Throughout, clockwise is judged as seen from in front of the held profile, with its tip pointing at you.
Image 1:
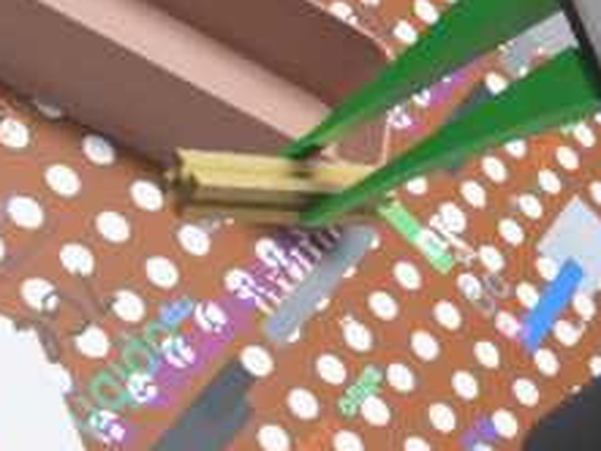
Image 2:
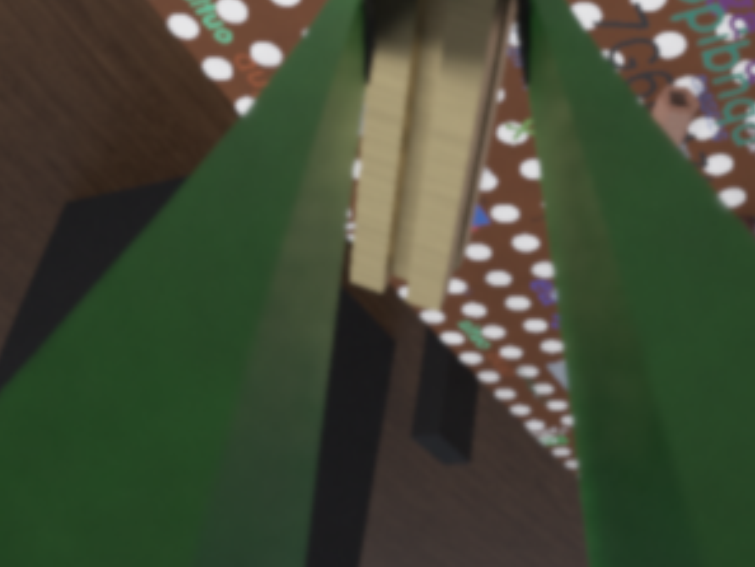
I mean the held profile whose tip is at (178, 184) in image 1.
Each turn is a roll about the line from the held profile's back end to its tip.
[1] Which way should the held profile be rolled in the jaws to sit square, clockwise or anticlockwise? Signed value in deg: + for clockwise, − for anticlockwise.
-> +19
